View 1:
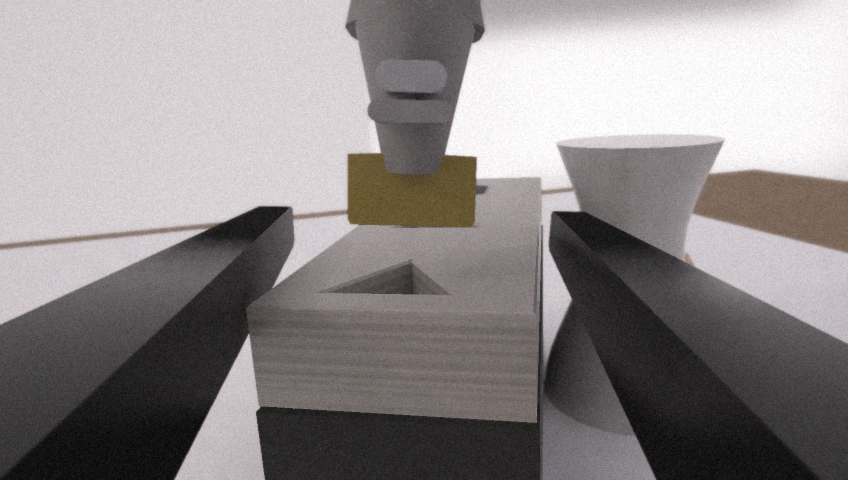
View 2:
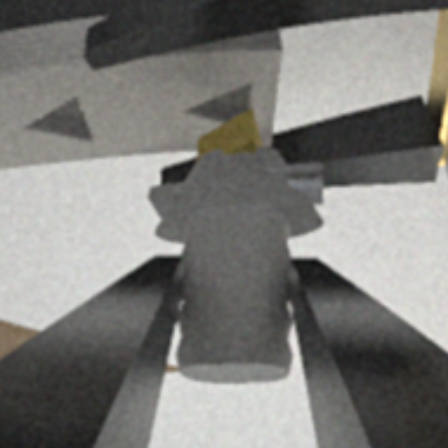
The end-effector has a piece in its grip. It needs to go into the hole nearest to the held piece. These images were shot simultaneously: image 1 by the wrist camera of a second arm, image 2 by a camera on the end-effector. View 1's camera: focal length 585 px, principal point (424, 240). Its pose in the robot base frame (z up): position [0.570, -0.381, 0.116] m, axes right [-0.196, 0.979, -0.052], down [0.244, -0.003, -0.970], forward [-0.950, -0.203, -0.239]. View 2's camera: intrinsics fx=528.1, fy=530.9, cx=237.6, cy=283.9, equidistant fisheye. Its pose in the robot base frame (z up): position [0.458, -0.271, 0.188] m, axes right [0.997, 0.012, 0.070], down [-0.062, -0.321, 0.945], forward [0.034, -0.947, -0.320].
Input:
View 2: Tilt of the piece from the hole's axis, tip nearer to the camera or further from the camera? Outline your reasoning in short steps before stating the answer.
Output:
Tip at (238, 132)
50 mm back along its center line: (236, 284)
If it were straight, that would be at (251, 287)
The difference has a component of 3.9 px nearer to the camera
At about 1.2 px/mm, that's 3.9 / 1.2 = 3.2 mm
Its tail end leans asin(3.2 / 50) = 4° that way, so its tip points further from the camera
Answer: Further

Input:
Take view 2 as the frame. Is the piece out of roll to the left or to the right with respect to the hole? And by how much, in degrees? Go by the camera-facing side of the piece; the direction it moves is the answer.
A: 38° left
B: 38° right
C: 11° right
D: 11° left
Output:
D

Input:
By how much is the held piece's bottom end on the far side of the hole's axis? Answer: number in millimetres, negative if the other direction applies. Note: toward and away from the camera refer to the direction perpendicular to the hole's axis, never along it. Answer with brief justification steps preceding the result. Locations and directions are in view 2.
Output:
View 2: tip at (238, 132), hole at (228, 109)
View 1: tip at (411, 221), hole at (395, 280)
Let g be the gap along the axis, d the offset away from view 2's camera, and s the offset to the right in view 2
s ≈ 2.6 mm
In view 2 it looks 7.2 mm out along the axis: 0.79 g + 0.61 d - 0.01 s = 7.2
In view 1 it looks 3.8 mm across the axis (right is positive): -0.98 d - 0.21 s = 3.8
Solving: g = 12.6 mm, d = -4.4 mm
Answer: -4.4

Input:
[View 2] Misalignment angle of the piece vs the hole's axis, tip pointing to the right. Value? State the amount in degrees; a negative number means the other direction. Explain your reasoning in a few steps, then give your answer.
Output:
Tip at (238, 132)
50 mm back along its center line: (236, 284)
If it were straight, that would be at (251, 287)
The difference has a component of 15.4 px to the left
At about 3.77 px/mm, that's 15.4 / 3.77 = 4.1 mm
Its tail end leans asin(4.1 / 50) = 5° that way, so its tip points to the right
Answer: 5
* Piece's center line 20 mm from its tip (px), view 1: (413, 111)
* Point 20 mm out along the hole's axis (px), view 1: (388, 180)
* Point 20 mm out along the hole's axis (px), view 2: (232, 161)
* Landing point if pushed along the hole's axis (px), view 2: (235, 100)
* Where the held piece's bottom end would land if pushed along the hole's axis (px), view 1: (415, 284)
